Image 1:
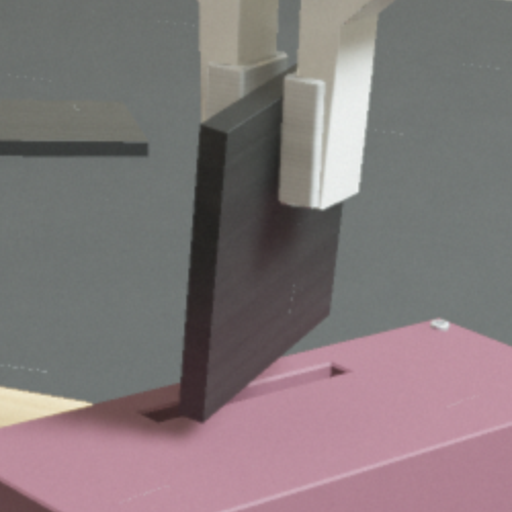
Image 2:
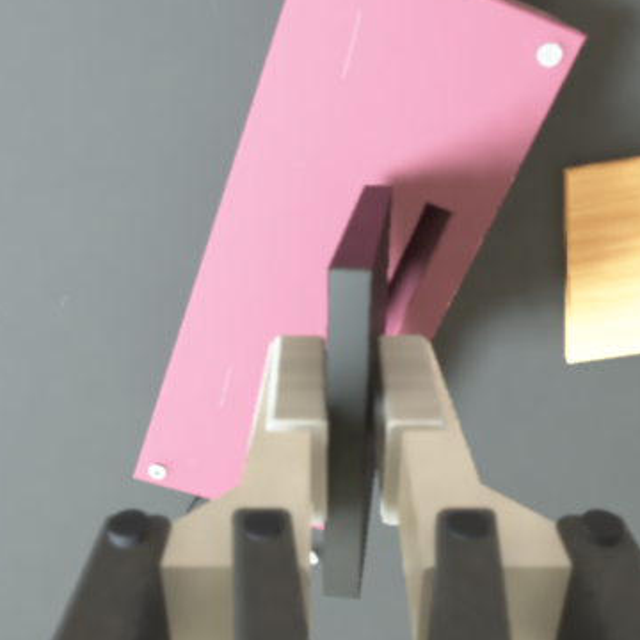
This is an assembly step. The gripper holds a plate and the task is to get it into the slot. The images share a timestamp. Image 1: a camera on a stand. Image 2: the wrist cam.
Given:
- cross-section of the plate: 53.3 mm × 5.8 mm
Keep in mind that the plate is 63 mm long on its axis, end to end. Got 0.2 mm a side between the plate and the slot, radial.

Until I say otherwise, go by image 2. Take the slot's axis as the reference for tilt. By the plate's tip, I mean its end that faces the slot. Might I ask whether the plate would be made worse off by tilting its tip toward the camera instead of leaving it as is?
No

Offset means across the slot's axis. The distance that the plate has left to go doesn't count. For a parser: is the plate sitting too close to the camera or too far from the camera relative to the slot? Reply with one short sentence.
It is too close to the camera.

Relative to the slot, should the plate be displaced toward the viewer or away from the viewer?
Away from the viewer

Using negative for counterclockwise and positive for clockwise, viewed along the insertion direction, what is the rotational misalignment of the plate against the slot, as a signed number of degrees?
-20.2°

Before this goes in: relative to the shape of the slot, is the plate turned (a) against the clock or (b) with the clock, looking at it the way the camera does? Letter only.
a

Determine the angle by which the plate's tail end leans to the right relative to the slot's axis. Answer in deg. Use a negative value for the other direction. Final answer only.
-5.7

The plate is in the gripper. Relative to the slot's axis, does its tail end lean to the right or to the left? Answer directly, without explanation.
left

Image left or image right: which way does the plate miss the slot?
Image left

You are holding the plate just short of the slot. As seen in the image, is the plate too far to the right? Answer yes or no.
No
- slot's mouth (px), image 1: (248, 390)
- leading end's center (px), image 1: (257, 362)
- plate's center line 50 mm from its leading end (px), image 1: (279, 144)
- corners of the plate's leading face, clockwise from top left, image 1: (177, 414), (306, 307), (329, 315), (203, 424)
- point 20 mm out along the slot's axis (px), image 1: (253, 301)
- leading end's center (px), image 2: (373, 307)
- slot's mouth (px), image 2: (391, 310)
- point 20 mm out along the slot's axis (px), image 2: (398, 355)
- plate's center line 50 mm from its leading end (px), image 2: (353, 407)
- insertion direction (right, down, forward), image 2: [0.01, -0.51, 0.86]
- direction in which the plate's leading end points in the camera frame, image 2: [0.13, -0.36, 0.92]
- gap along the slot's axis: 9.1 mm
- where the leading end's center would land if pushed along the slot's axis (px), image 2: (371, 288)
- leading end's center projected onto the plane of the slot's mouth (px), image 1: (255, 403)

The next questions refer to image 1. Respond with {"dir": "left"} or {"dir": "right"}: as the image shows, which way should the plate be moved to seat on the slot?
{"dir": "left"}

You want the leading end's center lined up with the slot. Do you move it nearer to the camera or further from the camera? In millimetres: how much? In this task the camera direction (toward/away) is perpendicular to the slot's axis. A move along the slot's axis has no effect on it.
further, 7.3 mm

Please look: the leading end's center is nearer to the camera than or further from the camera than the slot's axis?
nearer
